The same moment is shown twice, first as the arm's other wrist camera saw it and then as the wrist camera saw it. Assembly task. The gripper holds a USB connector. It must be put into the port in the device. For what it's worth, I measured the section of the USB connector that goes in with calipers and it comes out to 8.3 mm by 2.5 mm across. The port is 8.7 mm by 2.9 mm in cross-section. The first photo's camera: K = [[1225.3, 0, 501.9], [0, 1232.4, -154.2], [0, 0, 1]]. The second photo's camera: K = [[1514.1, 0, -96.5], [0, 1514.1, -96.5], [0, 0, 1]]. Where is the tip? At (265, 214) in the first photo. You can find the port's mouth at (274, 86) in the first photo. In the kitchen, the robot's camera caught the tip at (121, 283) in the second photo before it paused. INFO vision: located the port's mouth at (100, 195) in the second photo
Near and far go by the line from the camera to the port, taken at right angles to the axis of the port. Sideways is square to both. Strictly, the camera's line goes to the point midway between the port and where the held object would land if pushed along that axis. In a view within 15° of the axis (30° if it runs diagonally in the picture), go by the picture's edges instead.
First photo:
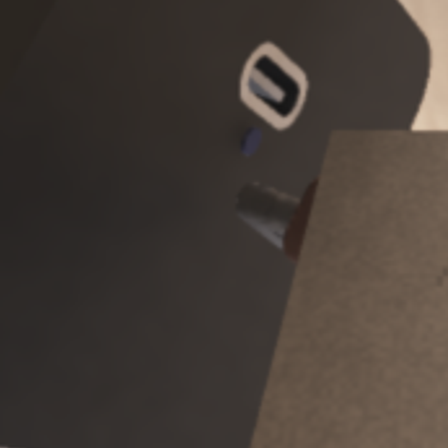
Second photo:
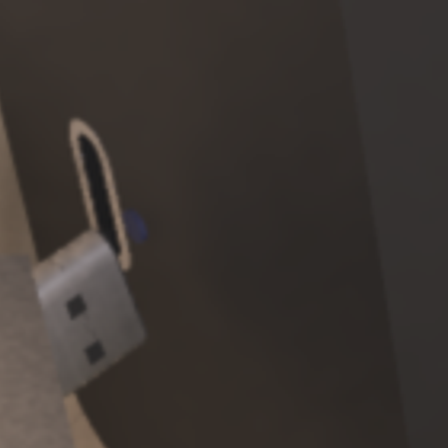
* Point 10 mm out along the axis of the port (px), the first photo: (389, 128)
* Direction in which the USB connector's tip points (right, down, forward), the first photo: [-0.85, -0.15, 0.51]
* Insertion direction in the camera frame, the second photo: [0.89, -0.35, 0.31]
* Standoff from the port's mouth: 4 mm
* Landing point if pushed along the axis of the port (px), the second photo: (178, 254)
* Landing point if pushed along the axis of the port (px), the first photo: (222, 196)

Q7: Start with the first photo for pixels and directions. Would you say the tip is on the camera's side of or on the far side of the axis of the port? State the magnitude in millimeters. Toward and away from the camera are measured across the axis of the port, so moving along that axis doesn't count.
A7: Camera's side, 1 mm

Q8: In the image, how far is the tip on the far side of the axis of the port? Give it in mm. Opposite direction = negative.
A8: -1

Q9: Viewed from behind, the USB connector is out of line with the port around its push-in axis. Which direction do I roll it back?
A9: Counterclockwise

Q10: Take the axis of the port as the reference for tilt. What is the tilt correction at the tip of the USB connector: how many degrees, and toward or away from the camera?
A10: 9° toward the camera

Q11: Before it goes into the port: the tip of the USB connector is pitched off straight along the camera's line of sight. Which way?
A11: Away from the lens

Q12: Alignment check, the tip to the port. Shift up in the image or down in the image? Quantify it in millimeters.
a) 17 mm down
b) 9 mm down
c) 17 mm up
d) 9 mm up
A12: d

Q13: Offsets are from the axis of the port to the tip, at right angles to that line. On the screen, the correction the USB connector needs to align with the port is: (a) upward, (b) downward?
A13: (a) upward

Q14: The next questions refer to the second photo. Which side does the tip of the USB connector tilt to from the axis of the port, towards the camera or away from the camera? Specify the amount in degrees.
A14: Towards, 5°

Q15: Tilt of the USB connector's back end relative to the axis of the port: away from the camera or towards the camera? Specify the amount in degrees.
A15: Away, 5°

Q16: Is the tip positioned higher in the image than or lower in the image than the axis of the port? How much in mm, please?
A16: Lower, 5 mm

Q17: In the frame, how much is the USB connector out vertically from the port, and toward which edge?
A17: 5 mm, toward the bottom edge
